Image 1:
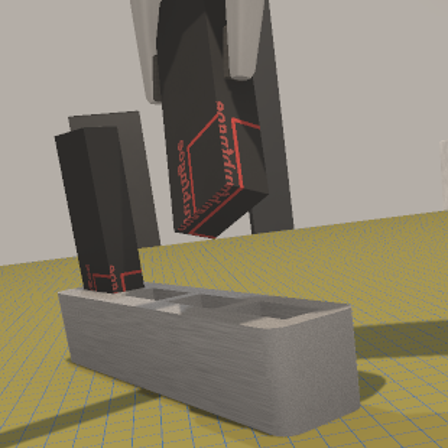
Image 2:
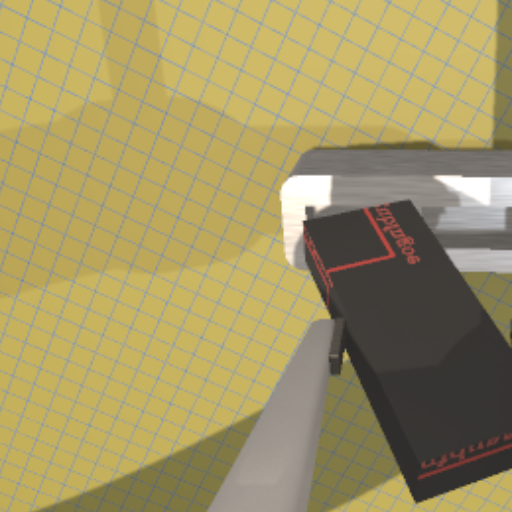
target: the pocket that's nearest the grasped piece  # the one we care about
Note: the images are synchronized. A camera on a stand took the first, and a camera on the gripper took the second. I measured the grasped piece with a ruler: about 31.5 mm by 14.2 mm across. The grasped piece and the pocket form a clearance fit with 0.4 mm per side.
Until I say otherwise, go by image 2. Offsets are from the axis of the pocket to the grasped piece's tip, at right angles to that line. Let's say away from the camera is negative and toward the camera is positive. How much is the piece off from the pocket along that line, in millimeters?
+12 mm
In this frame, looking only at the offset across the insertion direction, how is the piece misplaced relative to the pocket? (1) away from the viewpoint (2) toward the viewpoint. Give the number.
2
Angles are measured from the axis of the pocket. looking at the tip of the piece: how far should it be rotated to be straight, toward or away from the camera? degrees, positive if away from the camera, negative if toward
+11°
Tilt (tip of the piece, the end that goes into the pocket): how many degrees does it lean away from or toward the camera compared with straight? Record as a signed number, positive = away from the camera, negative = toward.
-11°
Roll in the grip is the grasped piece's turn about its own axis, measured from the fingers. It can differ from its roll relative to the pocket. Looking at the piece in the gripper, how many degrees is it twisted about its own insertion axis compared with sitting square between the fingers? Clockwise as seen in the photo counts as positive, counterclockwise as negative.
4°
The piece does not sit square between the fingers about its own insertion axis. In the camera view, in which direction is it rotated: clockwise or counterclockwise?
Clockwise
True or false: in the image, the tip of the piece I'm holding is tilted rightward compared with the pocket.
False
